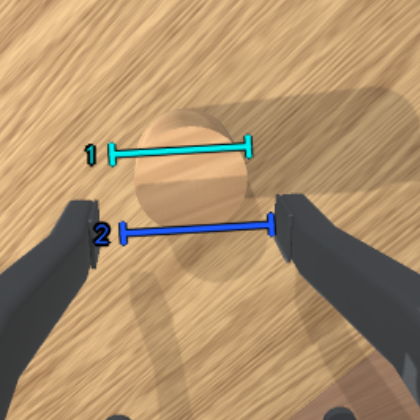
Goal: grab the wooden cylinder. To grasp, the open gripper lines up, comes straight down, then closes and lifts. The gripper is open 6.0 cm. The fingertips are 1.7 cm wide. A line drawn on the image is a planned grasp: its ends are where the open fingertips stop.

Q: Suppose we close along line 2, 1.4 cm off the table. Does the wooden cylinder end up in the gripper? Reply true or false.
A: false
